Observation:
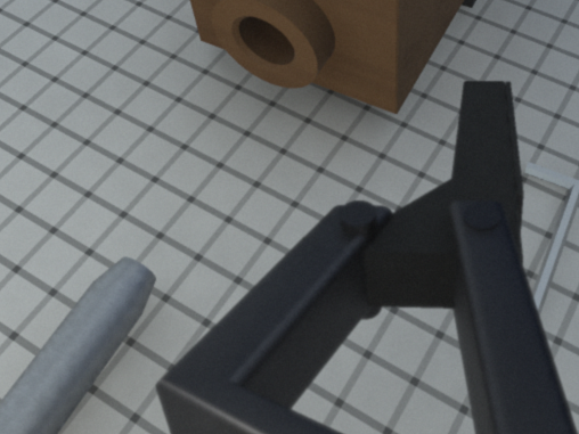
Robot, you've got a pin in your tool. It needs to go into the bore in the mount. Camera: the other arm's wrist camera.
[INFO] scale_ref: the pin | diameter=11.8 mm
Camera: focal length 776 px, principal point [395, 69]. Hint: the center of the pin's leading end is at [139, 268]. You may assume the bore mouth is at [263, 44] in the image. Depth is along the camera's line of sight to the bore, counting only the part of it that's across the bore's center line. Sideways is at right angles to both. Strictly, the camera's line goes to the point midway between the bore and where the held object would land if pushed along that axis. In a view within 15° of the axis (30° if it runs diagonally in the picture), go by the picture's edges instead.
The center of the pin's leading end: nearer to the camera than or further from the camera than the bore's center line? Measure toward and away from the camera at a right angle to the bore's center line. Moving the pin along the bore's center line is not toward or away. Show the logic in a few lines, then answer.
Tip at [139, 268], bore at [263, 44]
Gap along the axis ≈ 53.2 mm
Pushed straight in, it lands at [272, 88]
Its miss has a component of 30.4 px further from the camera
Scale that way ≈ 2.18 px/mm
Offset = 30.4 / 2.18 = 13.9 mm
Answer: further
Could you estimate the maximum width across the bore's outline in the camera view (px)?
65
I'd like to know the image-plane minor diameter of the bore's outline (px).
34
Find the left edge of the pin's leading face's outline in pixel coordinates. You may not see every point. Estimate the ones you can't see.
[122, 257]
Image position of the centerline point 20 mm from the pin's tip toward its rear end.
[74, 356]
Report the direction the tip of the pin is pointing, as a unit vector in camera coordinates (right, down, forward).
[0.42, -0.68, 0.59]
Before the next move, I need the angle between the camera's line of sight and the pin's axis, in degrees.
75
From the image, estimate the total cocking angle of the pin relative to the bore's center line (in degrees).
0
